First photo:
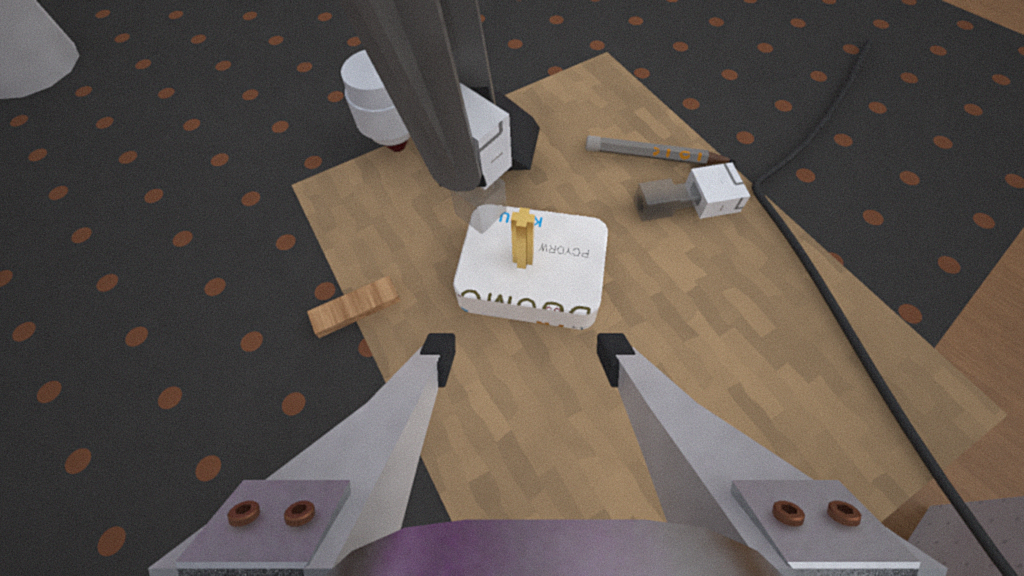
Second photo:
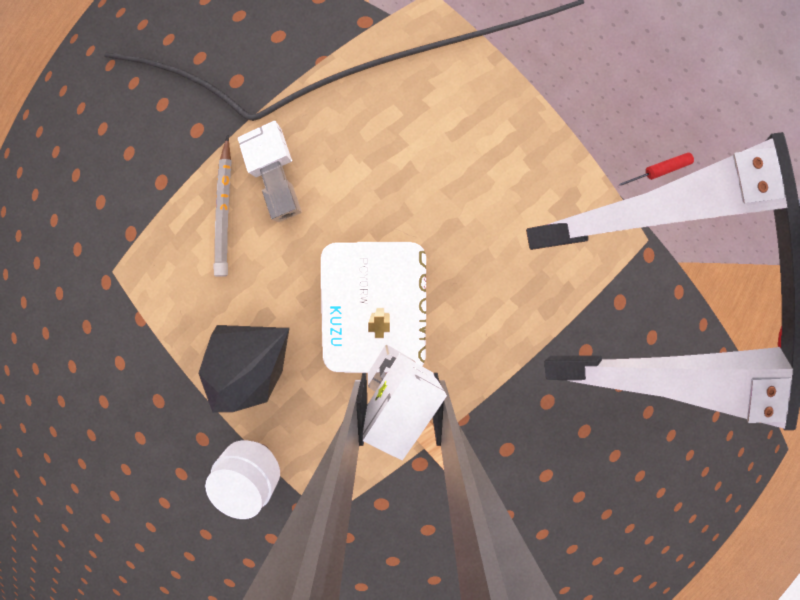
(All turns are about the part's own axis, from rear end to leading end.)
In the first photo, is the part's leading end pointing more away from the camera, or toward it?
away

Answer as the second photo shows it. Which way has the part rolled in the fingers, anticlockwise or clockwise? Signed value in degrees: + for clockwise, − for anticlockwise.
32

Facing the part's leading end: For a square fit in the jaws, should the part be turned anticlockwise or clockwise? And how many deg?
32° clockwise

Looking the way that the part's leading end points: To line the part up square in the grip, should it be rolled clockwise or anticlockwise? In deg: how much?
32° anticlockwise

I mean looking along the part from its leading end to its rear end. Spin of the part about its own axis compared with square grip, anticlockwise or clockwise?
anticlockwise
